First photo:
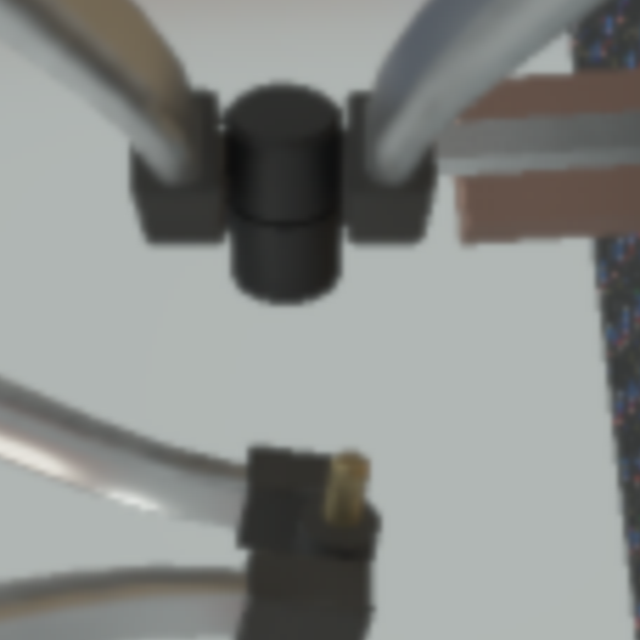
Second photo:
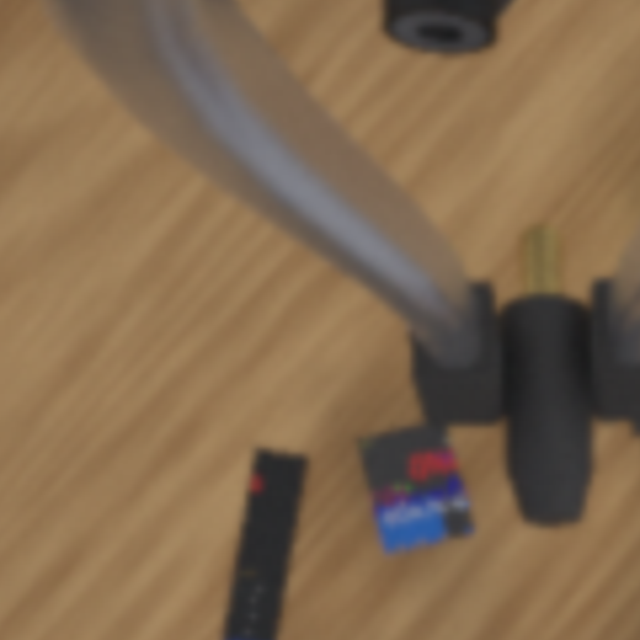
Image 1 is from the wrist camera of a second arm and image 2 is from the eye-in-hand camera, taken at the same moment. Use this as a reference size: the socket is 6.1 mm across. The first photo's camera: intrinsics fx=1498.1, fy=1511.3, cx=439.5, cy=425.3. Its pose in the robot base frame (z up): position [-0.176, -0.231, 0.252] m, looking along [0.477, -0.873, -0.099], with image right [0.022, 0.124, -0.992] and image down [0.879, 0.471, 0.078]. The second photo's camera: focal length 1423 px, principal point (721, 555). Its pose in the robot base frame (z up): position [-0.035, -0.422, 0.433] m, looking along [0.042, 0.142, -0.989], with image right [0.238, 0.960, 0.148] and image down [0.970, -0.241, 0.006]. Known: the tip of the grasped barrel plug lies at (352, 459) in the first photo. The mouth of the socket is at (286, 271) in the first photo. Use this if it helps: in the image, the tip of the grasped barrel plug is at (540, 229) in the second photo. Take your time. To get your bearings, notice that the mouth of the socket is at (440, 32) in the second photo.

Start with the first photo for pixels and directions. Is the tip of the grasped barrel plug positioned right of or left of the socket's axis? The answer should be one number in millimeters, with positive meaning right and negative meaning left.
8.7
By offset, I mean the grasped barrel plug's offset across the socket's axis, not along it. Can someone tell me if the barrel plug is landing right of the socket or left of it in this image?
It's landing right of it.
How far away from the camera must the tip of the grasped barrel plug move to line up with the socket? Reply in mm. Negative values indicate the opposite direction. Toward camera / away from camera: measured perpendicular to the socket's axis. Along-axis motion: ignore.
12.4
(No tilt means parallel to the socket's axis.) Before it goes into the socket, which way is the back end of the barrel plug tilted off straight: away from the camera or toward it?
The back end is tilted 4° toward the camera.
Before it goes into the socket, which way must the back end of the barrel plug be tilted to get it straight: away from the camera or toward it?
The back end must be tilted 4° away from the camera.
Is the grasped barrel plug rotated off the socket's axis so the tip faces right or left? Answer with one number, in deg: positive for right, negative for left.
8
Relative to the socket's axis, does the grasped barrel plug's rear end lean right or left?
Left
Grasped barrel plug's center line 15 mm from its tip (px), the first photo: (337, 539)
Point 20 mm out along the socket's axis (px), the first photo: (289, 386)
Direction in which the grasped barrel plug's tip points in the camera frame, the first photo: [0.18, -0.76, -0.62]
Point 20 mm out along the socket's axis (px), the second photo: (437, 190)
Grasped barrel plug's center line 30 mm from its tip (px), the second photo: (549, 450)
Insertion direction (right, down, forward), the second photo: [0.01, -1.00, 0.04]
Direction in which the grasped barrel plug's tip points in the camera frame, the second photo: [-0.06, -0.98, 0.17]
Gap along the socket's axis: 22.1 mm
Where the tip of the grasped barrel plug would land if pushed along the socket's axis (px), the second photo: (543, 63)
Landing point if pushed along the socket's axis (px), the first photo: (354, 332)
